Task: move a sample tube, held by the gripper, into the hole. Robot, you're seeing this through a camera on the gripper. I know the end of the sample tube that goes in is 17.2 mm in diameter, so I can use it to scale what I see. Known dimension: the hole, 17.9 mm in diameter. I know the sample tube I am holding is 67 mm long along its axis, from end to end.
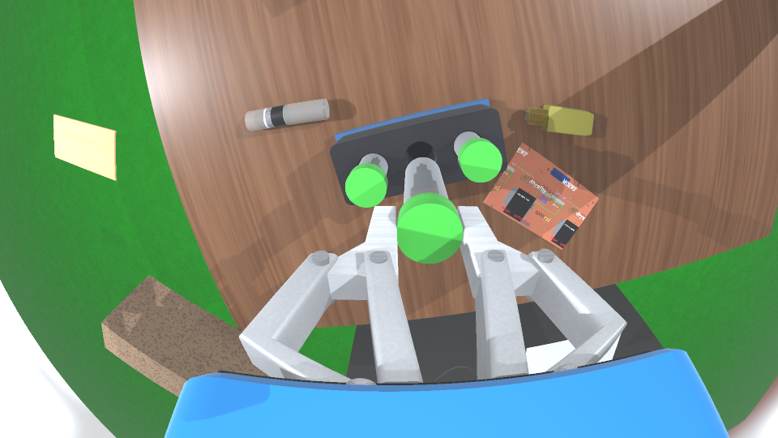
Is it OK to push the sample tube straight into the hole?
Yes. It's lined up and straight, so push it straight in.
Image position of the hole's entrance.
(420, 156)
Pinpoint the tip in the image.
(422, 173)
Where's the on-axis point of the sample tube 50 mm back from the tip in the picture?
(427, 213)
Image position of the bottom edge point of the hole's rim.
(420, 171)
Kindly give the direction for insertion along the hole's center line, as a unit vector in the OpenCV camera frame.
[0.06, -0.41, 0.91]
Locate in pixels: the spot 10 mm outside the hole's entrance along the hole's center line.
(421, 161)
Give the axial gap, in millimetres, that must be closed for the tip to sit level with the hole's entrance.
Unclear when looking along the axis: about 20 to 41 mm. A side view would settle it.
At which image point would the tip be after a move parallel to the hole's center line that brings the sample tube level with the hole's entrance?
(420, 157)
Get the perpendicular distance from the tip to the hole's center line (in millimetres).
0.3 mm
